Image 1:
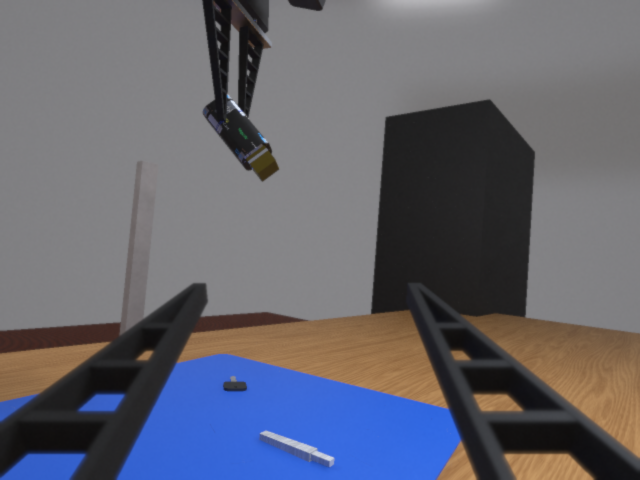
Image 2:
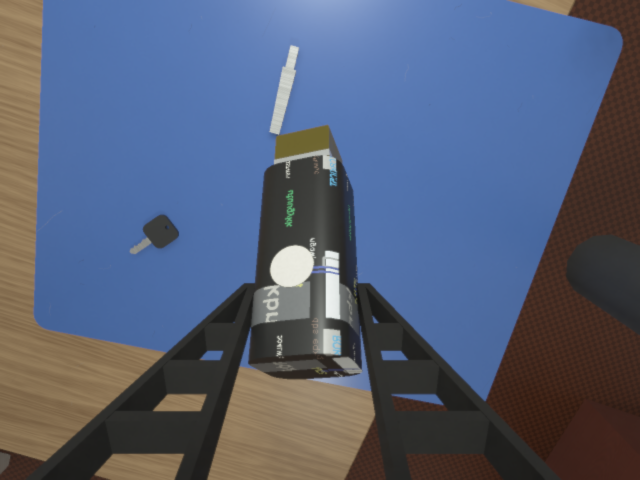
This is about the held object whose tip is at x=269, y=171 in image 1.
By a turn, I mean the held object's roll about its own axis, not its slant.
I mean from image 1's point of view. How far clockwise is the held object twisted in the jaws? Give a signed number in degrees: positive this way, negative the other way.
+17
